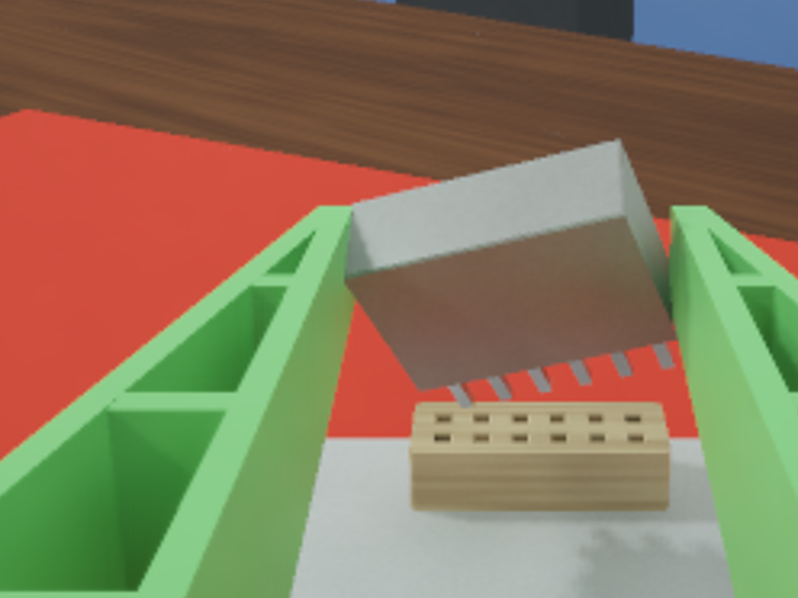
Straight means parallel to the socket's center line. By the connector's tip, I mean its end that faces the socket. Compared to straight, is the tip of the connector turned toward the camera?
No
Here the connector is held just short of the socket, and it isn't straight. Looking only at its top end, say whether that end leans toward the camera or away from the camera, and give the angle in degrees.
Toward the camera, 27°
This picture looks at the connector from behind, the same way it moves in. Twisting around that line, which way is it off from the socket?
Clockwise.
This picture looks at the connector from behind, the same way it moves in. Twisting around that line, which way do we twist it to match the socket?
Counterclockwise.
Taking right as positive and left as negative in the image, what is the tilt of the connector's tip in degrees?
19°
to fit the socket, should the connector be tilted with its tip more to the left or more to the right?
left
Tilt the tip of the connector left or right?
Left
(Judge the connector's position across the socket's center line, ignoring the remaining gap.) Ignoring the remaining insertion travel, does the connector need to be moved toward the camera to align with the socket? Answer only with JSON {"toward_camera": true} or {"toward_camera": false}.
{"toward_camera": false}
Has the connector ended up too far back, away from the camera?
No
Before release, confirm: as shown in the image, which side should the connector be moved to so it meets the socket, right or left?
Left
